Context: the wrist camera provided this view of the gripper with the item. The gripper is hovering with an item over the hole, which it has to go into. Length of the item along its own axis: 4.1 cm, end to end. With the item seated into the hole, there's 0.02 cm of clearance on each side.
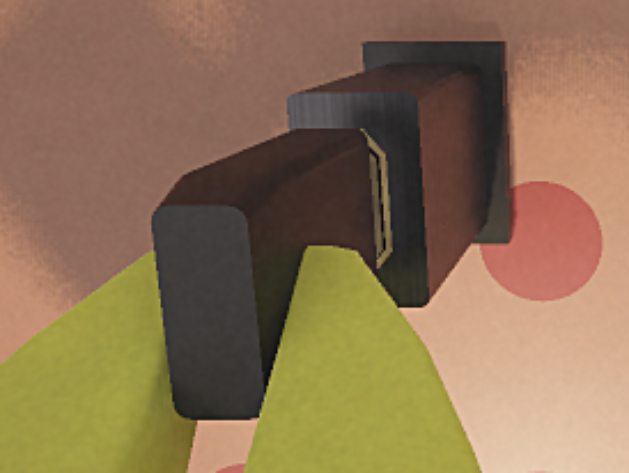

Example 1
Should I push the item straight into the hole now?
Yes. It's lined up and straight, so push it straight in.
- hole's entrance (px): [359, 203]
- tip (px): [359, 204]
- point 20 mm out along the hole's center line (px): [302, 246]

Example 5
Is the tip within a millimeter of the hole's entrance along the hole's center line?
yes
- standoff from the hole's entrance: 0.2 mm
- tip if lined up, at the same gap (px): [359, 203]
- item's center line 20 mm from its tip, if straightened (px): [301, 247]
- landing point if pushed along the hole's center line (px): [359, 204]
